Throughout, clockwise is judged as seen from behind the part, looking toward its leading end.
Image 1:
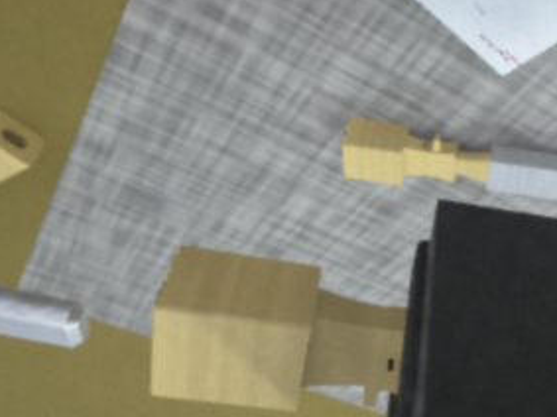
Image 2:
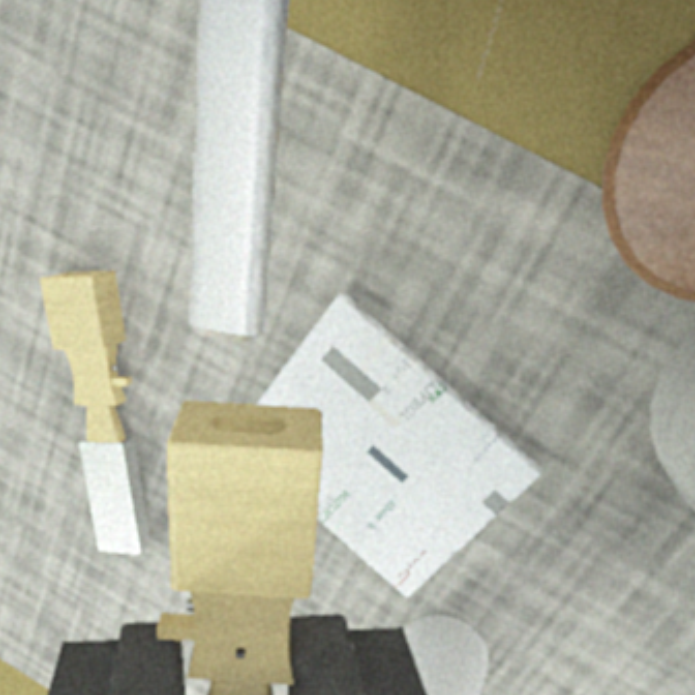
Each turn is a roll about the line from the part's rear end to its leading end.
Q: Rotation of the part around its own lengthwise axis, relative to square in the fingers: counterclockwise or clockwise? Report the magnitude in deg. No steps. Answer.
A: 6° counterclockwise
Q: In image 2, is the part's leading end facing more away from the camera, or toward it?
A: toward
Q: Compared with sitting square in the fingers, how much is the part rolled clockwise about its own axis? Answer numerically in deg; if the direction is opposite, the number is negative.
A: -6
